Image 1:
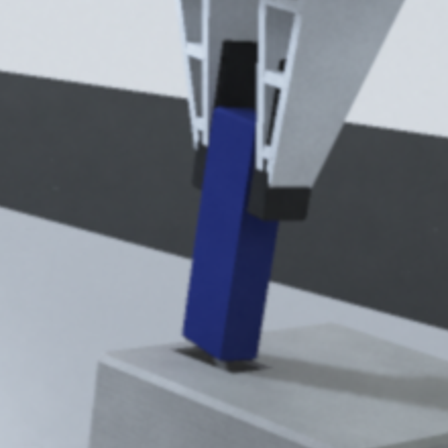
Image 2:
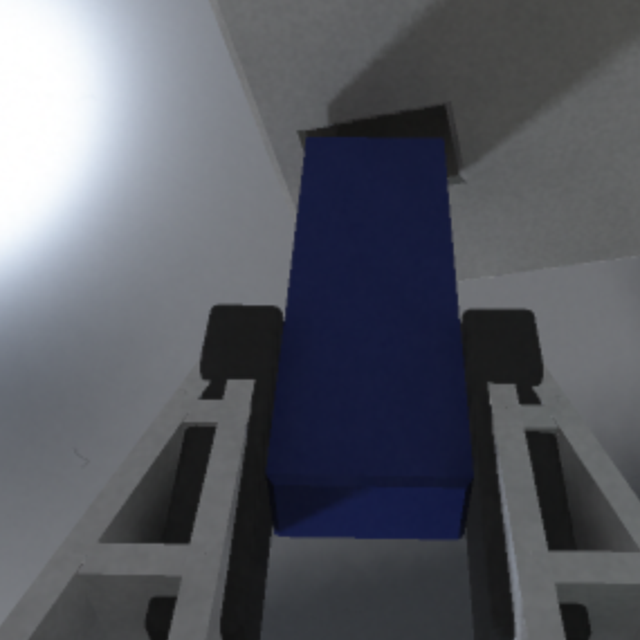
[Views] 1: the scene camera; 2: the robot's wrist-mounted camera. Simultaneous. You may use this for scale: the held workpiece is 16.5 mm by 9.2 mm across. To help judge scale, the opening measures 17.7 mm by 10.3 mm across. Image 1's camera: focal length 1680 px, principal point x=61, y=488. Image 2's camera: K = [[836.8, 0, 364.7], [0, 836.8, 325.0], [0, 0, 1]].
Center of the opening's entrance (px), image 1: x=220, y=358
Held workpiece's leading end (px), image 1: x=218, y=349
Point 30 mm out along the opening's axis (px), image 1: x=239, y=219
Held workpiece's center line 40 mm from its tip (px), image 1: x=246, y=162
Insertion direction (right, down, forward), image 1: [-0.10, 0.94, 0.34]
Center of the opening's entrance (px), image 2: x=383, y=156
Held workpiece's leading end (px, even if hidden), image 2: x=374, y=166
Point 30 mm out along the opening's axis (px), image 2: x=369, y=324
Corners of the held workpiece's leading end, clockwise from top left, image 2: x=311, y=138, x=438, y=140, x=433, y=193, x=314, y=191
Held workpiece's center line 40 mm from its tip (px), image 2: x=370, y=421
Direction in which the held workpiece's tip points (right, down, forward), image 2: [0.02, -0.71, 0.70]
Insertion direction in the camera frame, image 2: [0.06, -0.71, 0.71]
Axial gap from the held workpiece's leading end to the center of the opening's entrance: 2 mm
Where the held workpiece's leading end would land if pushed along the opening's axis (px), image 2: x=375, y=158
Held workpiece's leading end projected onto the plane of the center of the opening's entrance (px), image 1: x=217, y=357
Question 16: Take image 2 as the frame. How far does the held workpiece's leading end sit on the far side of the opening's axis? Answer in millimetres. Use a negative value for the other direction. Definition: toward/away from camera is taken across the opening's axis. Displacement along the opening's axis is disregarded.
0
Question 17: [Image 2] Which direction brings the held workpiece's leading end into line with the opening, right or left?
Right
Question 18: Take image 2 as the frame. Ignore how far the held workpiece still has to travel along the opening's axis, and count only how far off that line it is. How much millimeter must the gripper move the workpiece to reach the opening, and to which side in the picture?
1 mm to the right
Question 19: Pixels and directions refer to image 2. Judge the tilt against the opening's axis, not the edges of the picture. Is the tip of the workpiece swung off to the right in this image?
No.
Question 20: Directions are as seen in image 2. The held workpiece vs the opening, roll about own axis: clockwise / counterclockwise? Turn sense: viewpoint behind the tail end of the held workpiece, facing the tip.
Clockwise
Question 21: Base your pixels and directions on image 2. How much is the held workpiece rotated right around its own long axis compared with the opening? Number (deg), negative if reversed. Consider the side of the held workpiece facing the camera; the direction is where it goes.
14
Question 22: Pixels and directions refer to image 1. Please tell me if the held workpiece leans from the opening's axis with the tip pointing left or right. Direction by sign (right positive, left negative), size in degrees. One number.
-1
